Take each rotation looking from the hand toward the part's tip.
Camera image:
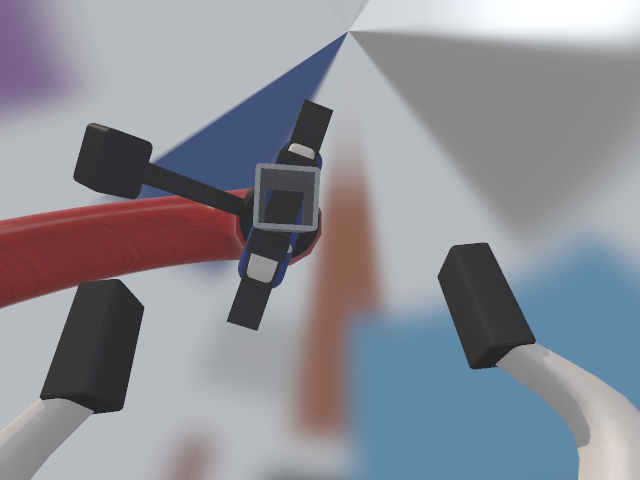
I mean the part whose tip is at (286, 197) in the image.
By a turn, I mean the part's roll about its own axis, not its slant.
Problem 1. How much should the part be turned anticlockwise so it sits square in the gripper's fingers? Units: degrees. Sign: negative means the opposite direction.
+16
